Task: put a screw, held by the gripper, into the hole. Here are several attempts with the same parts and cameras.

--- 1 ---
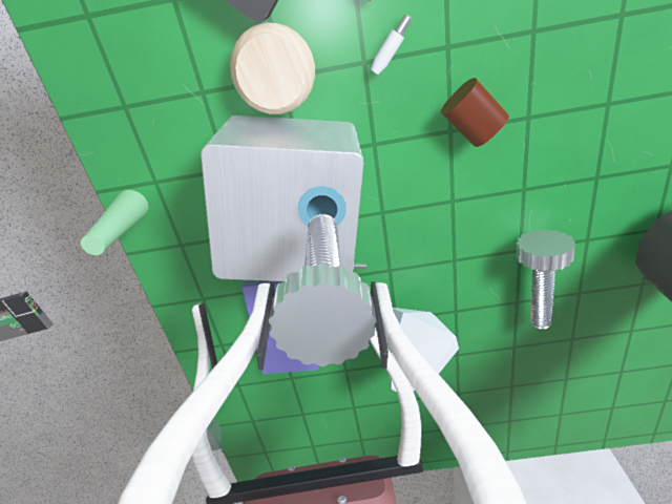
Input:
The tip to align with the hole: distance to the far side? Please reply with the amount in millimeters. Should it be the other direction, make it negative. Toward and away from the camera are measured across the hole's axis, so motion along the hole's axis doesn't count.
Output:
0
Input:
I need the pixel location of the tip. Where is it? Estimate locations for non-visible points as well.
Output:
(322, 227)
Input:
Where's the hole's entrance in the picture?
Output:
(322, 209)

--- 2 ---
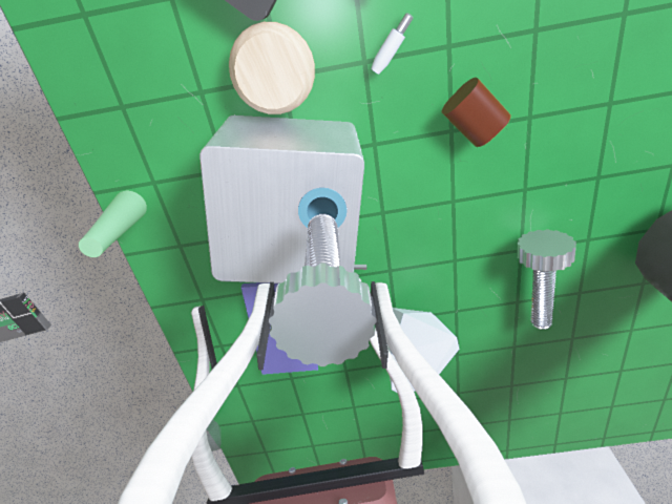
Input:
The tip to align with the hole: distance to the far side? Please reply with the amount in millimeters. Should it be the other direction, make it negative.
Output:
0
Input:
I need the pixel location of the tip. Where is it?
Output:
(322, 227)
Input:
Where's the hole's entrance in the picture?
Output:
(322, 211)

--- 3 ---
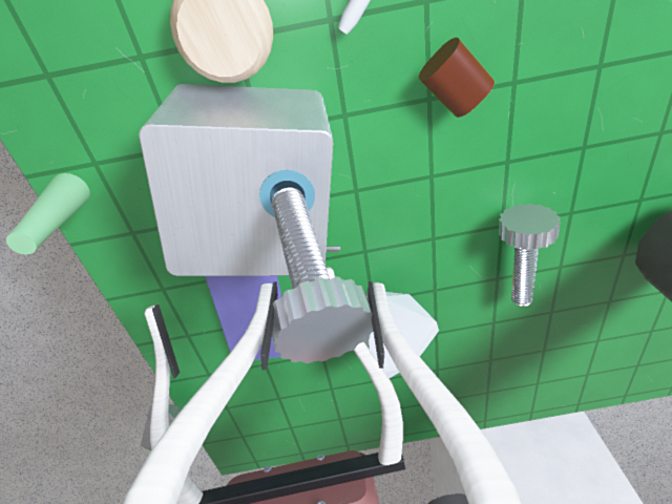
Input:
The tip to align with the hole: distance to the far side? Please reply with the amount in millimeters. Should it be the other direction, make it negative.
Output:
0
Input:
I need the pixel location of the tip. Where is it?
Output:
(287, 199)
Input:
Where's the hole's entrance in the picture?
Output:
(287, 196)

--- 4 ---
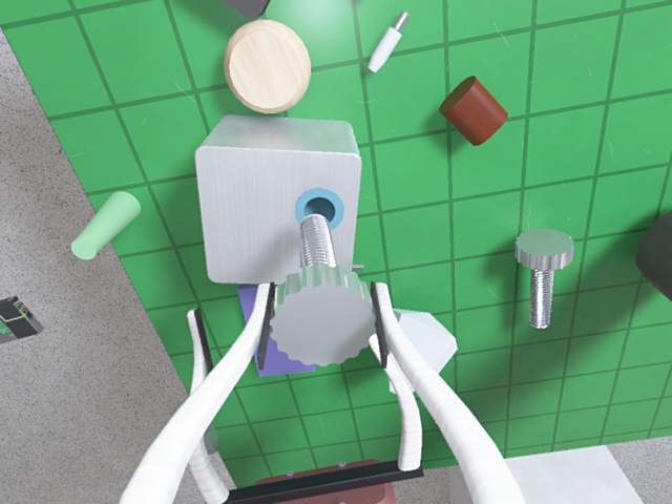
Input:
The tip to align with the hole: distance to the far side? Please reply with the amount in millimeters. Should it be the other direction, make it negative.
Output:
-1
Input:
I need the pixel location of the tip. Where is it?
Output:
(314, 227)
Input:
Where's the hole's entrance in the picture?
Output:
(319, 211)

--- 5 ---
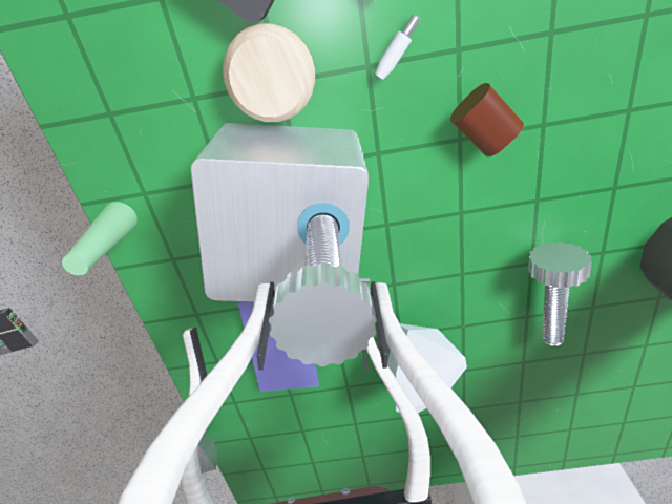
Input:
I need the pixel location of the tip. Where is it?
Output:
(322, 228)
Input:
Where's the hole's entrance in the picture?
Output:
(323, 227)

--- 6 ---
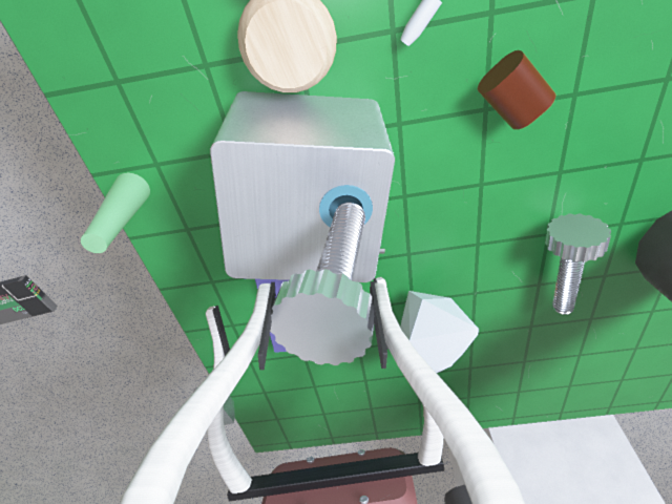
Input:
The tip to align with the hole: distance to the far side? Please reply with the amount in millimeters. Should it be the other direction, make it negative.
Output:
-2
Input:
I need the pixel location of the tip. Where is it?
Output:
(350, 215)
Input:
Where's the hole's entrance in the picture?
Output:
(346, 209)

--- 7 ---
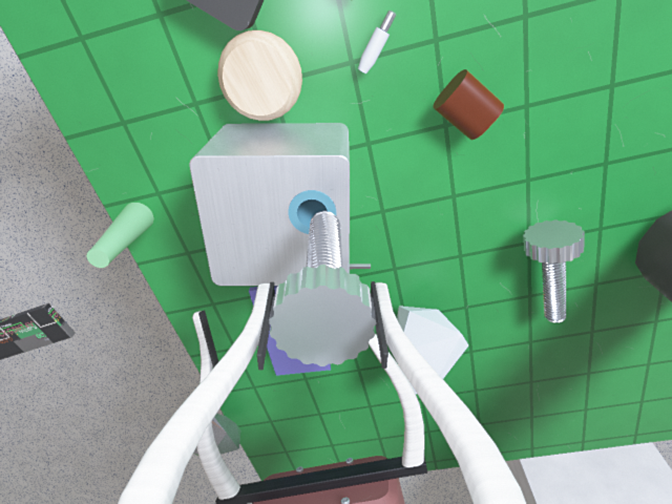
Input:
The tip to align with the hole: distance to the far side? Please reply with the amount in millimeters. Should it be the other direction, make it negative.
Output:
5
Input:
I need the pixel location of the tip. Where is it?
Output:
(325, 224)
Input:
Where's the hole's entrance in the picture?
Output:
(312, 213)

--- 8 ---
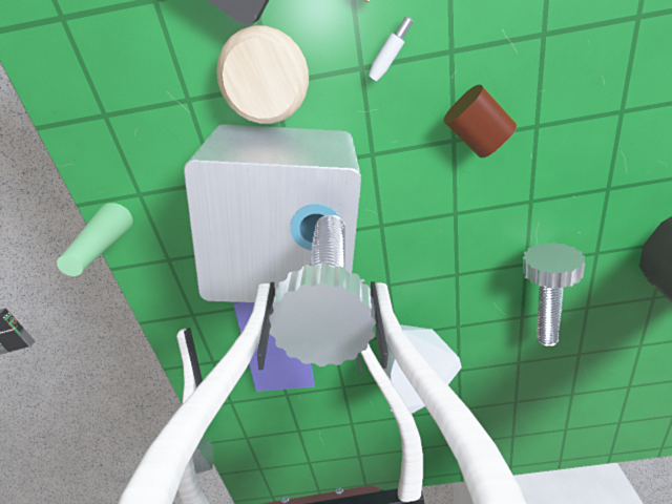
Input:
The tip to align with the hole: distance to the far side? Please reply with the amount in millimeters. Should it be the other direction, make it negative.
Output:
1
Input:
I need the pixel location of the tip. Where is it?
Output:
(330, 227)
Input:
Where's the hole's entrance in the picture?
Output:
(316, 228)
